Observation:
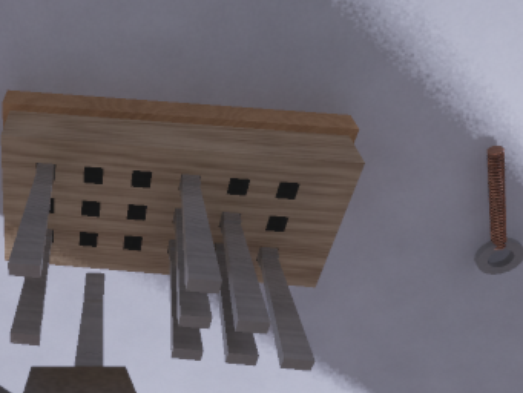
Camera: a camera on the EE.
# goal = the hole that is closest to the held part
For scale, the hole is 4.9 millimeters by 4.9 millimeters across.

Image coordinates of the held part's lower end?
[95, 278]
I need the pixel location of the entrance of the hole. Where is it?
[90, 208]
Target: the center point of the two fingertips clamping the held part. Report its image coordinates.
[77, 390]
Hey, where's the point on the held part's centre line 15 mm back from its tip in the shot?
[91, 326]
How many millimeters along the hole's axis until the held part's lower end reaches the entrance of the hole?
27 mm
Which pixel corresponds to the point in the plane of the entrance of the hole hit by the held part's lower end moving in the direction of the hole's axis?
[100, 209]
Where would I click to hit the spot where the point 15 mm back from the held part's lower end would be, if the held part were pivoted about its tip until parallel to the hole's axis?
[91, 325]
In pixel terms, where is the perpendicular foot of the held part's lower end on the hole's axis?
[84, 277]
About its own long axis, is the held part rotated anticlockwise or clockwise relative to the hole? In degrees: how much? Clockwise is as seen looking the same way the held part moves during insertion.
2.1° anticlockwise
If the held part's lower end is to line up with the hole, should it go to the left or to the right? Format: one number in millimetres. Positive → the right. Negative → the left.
-3
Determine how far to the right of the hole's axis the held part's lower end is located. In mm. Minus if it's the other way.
3
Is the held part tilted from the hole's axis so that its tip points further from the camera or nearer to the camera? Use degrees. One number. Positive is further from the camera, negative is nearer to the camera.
-0.6
